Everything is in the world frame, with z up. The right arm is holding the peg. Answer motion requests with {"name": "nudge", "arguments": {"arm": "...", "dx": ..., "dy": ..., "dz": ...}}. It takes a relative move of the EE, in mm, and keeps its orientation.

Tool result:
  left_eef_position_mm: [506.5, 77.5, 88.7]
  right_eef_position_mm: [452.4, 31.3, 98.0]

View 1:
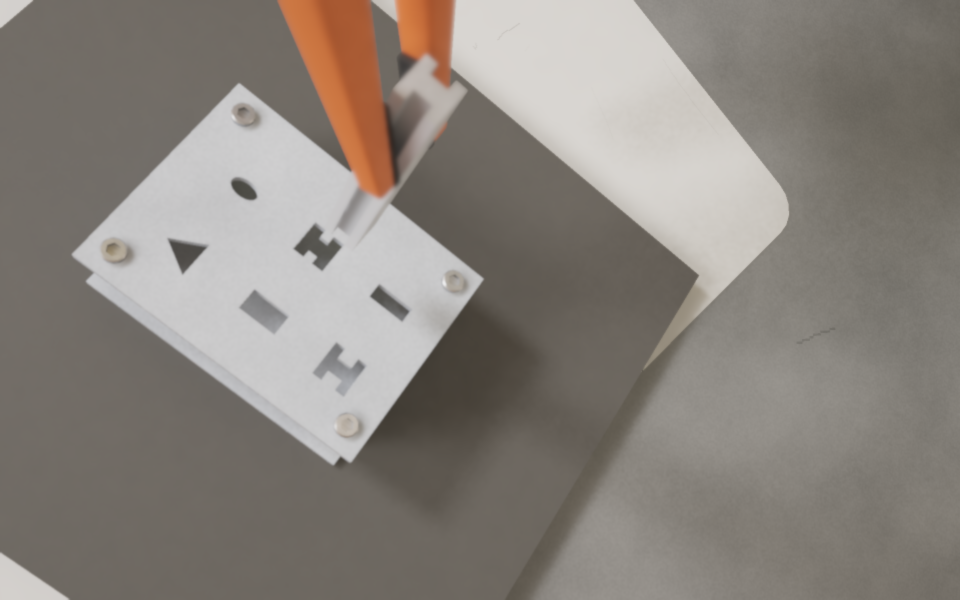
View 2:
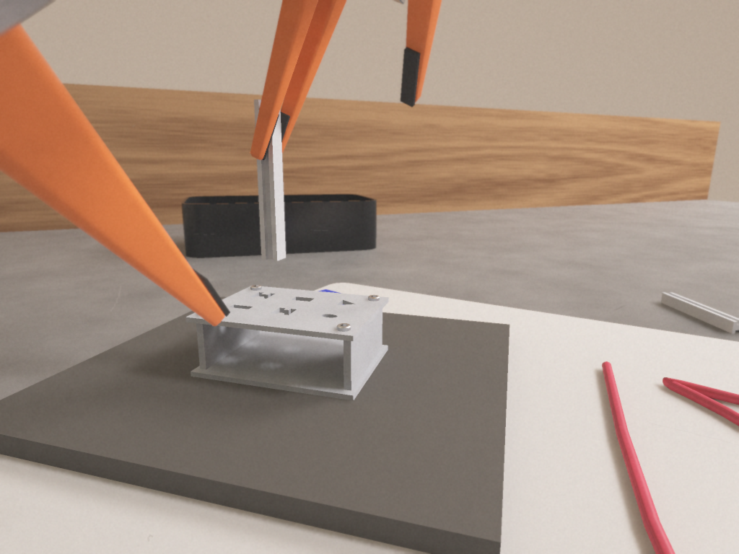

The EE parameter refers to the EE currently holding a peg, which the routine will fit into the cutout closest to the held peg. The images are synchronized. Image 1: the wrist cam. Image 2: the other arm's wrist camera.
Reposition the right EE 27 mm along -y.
{"name": "nudge", "arguments": {"arm": "right", "dx": 0.0, "dy": -27.0, "dz": 0.0}}
